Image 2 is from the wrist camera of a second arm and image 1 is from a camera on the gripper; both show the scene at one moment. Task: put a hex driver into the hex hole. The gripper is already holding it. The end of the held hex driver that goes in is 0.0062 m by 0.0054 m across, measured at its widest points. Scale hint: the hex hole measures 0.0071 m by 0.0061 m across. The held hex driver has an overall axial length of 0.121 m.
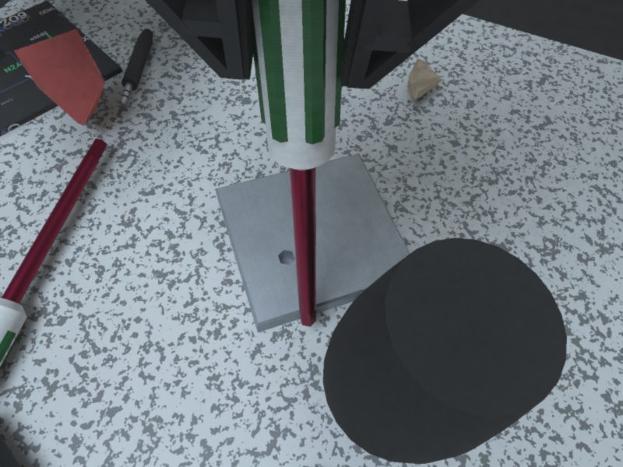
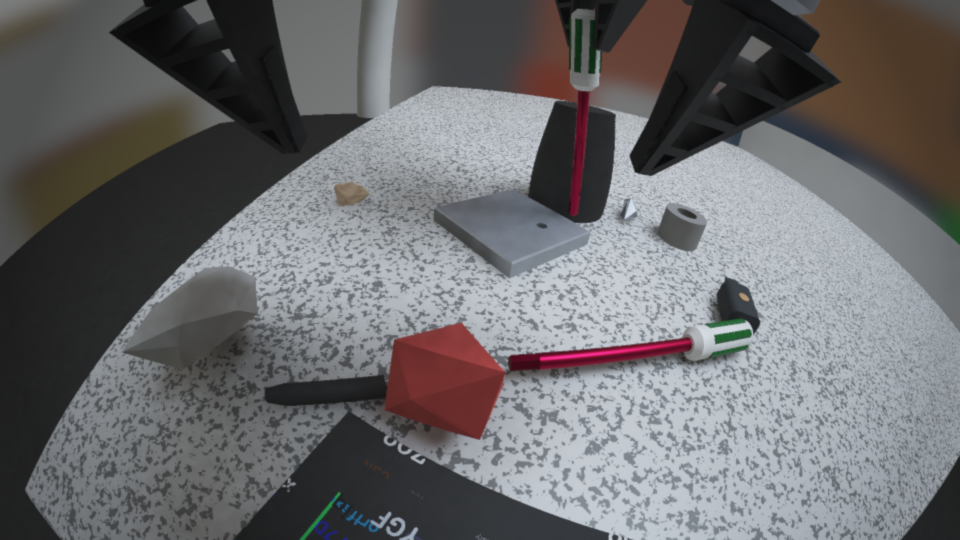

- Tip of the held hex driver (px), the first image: [308, 320]
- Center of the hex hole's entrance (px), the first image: [286, 257]
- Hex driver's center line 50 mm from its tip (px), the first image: [305, 235]
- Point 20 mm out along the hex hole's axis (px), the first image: [287, 233]
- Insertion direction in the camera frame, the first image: [-0.06, 0.48, 0.88]
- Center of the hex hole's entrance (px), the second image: [542, 225]
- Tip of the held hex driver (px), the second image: [573, 213]
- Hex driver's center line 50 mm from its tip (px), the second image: [580, 138]
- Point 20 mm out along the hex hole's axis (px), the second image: [548, 193]
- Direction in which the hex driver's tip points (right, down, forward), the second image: [0.06, 0.73, 0.68]
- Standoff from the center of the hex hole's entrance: 2.3 mm
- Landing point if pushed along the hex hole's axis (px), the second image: [572, 216]
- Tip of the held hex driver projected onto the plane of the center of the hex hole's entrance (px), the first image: [307, 321]

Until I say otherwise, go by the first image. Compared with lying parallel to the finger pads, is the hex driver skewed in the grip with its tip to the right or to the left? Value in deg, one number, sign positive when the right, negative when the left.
5

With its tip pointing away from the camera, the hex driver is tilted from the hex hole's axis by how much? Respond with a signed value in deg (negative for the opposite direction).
-10

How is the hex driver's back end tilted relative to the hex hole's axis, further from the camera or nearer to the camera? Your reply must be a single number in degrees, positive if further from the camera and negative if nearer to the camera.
10

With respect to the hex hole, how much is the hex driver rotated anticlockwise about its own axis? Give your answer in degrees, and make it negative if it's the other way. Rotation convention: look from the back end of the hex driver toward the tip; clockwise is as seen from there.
-3

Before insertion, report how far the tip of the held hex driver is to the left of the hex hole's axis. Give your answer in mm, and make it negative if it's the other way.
-10.5

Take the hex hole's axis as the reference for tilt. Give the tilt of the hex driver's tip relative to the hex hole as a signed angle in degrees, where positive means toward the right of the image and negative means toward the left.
+5°

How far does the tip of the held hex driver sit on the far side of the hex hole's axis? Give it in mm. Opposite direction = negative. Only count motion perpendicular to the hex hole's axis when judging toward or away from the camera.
-25.9

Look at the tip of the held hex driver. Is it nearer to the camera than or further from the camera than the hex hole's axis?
Nearer

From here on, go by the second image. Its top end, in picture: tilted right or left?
left

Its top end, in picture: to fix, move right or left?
right
